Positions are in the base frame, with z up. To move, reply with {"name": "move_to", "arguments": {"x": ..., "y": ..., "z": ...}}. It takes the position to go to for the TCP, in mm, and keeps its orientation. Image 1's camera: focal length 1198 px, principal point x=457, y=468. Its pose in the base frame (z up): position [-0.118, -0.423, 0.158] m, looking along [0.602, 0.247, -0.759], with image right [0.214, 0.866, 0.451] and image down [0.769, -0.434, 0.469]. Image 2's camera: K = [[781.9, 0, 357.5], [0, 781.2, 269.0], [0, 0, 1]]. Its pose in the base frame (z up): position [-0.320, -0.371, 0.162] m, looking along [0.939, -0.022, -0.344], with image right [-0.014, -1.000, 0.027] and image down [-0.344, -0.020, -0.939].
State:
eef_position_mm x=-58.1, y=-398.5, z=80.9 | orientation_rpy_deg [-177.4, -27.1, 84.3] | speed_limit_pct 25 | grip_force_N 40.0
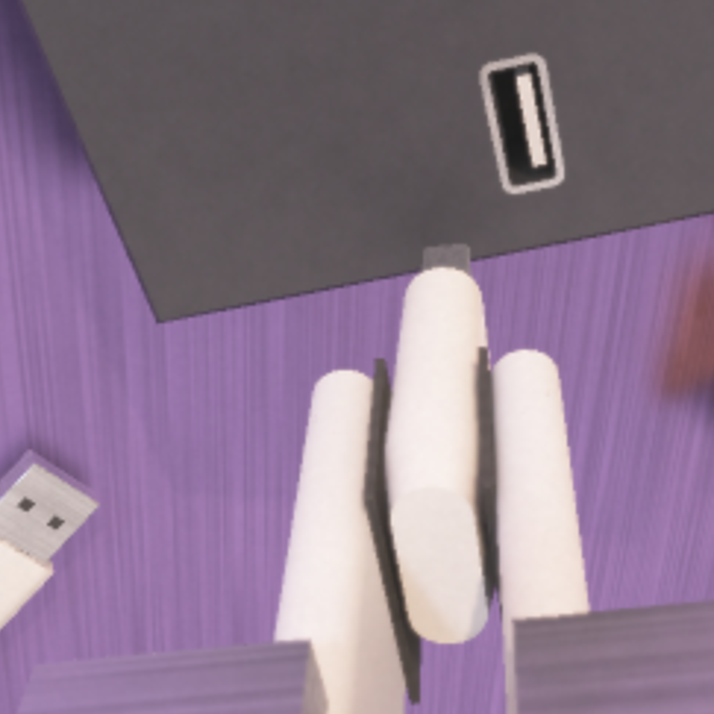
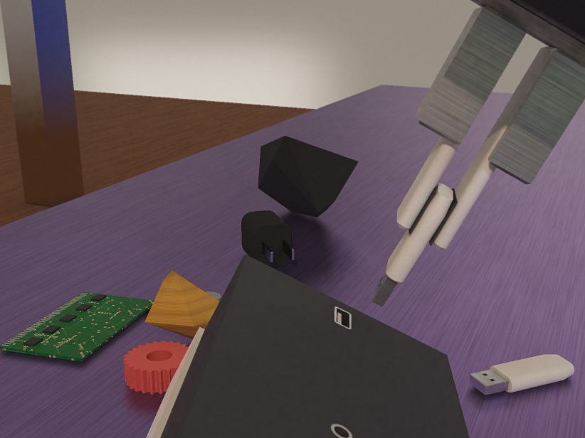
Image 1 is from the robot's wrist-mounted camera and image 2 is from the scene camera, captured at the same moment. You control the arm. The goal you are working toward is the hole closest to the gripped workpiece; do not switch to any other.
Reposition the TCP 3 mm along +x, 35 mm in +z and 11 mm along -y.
{"name": "move_to", "arguments": {"x": -55.1, "y": -409.5, "z": 115.9}}
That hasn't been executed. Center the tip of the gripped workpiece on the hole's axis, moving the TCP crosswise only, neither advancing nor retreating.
{"name": "move_to", "arguments": {"x": -71.5, "y": -389.3, "z": 85.6}}
